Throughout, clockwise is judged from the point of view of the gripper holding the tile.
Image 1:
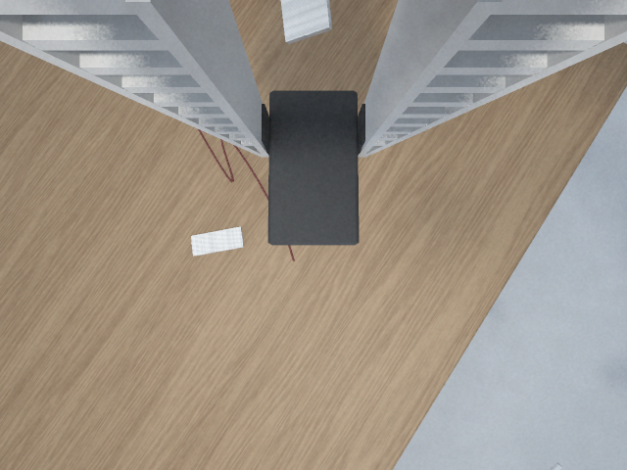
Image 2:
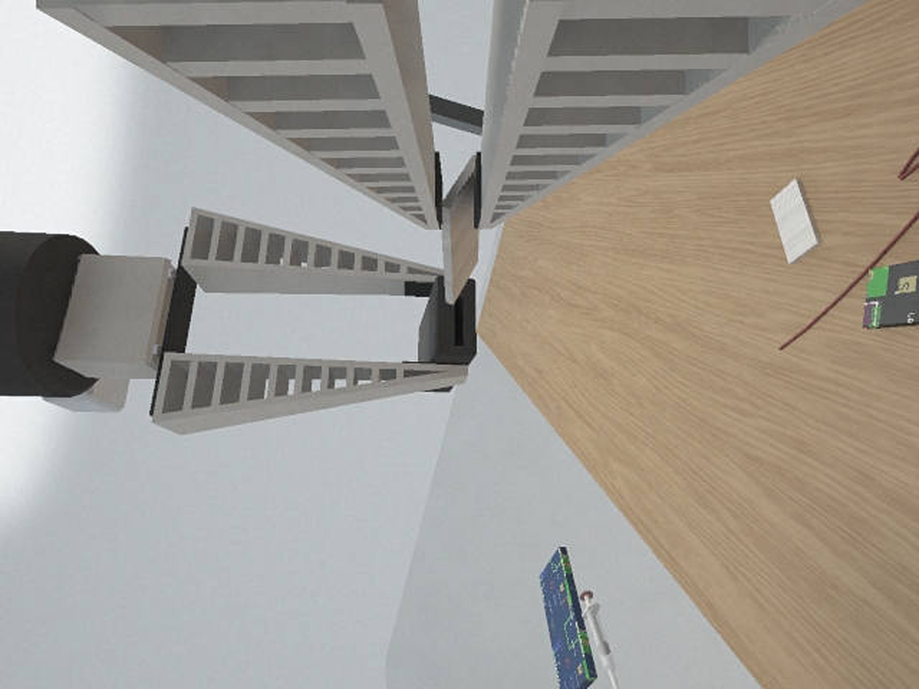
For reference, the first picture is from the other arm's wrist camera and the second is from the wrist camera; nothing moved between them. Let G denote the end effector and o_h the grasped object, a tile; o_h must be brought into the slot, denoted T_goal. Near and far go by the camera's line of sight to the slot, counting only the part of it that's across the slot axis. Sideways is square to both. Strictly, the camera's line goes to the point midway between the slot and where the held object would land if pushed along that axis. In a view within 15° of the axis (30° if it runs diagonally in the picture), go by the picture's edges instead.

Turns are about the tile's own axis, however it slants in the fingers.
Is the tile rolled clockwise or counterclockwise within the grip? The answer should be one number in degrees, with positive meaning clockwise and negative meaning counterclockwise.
27
